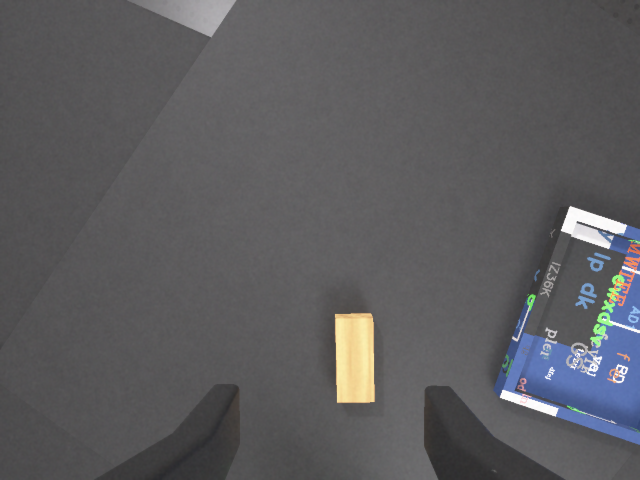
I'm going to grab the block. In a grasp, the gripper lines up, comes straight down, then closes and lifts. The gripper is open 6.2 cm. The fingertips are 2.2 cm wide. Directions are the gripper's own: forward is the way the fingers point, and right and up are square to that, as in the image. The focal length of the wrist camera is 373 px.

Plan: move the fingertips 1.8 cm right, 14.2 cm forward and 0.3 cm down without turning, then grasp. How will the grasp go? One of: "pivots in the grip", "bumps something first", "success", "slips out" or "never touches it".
success
